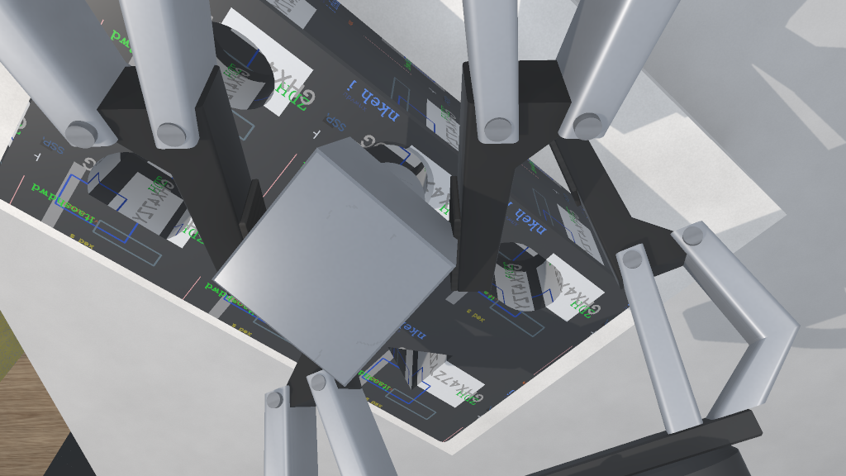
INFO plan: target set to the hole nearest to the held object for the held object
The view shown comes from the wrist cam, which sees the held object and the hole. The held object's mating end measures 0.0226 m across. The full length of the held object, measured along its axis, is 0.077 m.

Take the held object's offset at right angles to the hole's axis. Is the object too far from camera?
No
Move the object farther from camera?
Yes
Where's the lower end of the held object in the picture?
(387, 199)
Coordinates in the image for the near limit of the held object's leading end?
(394, 163)
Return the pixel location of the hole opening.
(388, 183)
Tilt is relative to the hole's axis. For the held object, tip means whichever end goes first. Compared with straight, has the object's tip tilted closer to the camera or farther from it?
Farther from the camera.
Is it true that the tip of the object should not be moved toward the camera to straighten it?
No
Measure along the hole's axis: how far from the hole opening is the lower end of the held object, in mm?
12.7 mm
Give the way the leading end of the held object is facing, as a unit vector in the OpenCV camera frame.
[0.07, -0.23, 0.97]
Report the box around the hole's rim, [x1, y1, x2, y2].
[348, 147, 427, 217]
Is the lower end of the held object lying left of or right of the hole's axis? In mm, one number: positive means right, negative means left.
0.6
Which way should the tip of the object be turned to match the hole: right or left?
Left
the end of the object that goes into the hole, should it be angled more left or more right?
left
